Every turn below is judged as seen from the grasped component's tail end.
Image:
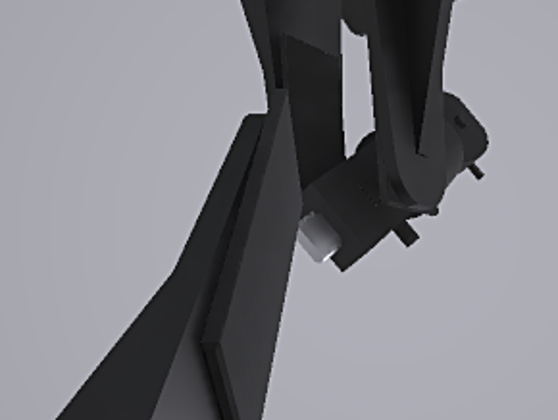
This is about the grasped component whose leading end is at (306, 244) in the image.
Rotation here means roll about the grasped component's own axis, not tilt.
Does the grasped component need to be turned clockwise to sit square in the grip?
no
